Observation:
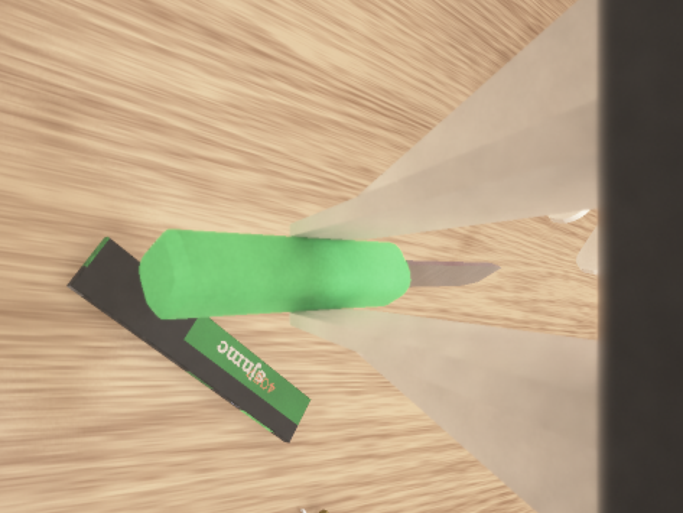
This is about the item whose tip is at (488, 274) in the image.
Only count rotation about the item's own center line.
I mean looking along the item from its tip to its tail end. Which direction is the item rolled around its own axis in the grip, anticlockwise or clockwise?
clockwise

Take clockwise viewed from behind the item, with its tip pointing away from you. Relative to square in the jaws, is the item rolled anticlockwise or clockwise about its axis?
anticlockwise

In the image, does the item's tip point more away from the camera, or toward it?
away
